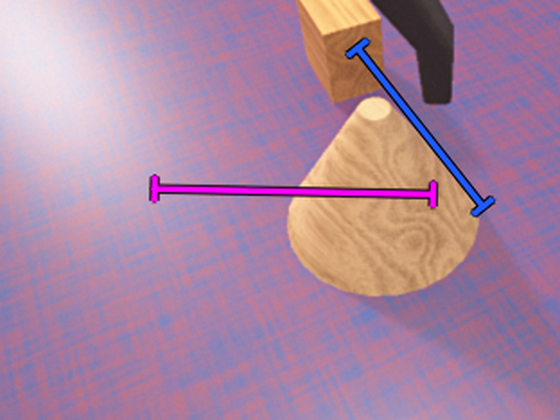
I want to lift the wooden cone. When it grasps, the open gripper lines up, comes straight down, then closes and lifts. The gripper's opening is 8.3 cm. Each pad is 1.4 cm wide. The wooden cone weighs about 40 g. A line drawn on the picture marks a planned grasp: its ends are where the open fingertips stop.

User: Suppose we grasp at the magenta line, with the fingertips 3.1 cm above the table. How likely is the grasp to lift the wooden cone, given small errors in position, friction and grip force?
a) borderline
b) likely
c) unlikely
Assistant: c
